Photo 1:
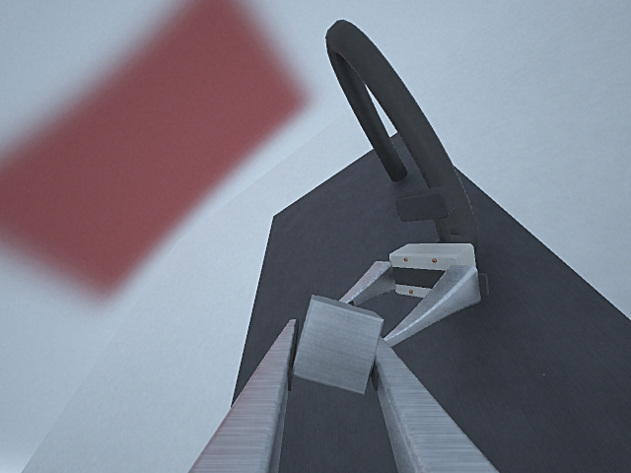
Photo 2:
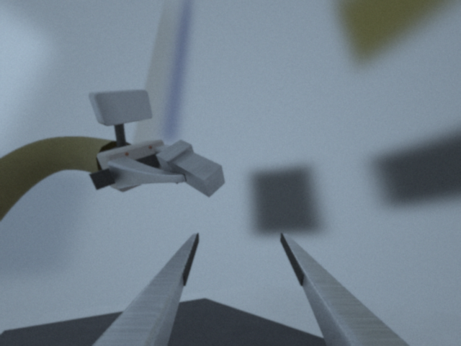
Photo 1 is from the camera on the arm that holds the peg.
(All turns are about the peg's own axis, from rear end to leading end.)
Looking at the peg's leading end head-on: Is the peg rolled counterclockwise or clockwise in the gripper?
counterclockwise
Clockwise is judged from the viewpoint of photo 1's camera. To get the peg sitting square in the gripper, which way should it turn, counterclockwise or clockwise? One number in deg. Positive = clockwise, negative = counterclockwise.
-15
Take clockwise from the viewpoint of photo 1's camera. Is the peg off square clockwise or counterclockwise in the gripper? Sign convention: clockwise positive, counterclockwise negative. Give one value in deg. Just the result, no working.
15
